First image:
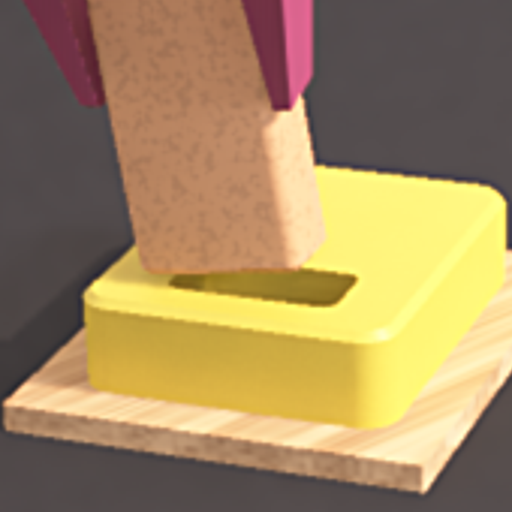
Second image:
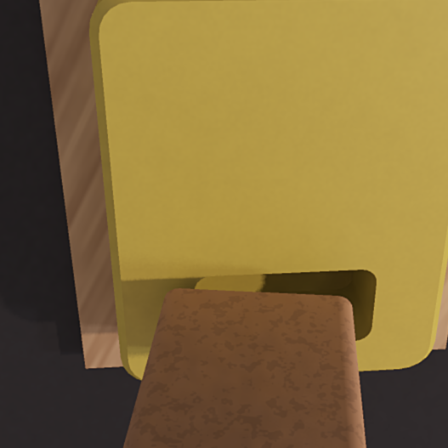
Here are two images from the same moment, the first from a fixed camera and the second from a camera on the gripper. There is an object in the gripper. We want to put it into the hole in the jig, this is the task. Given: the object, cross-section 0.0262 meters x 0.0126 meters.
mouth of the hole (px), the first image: (264,281)
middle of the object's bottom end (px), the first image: (235,259)
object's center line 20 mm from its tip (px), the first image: (210,131)
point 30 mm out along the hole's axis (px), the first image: (257,88)
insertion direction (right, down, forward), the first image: [0.00, 0.92, 0.38]
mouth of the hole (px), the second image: (285,309)
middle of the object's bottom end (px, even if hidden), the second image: (257,323)
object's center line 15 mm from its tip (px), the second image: (251,399)
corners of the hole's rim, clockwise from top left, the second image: (194,277), (378,268), (370,340), (196,349)
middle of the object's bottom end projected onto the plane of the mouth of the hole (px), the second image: (255,311)
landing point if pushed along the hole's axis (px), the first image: (235,277)

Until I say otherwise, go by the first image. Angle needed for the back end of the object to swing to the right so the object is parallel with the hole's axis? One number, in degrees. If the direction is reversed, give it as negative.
8

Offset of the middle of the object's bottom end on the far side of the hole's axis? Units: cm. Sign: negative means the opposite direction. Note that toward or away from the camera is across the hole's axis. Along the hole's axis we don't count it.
0.17

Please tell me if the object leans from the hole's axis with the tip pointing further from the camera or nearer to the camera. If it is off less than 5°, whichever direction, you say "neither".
neither

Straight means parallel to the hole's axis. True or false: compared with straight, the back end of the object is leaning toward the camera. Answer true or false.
false

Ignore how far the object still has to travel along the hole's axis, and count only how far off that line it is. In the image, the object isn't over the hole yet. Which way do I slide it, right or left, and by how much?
Right, 4.1 mm

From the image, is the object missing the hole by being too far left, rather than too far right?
Yes

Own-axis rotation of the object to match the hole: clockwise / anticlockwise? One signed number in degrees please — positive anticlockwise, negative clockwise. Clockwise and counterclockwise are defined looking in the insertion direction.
0

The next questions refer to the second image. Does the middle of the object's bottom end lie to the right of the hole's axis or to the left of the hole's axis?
left

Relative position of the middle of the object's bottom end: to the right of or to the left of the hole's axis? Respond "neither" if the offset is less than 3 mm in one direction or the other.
left

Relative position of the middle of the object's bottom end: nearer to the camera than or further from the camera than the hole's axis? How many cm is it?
0.08 cm nearer

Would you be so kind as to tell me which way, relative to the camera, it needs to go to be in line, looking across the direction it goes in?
Away from the camera
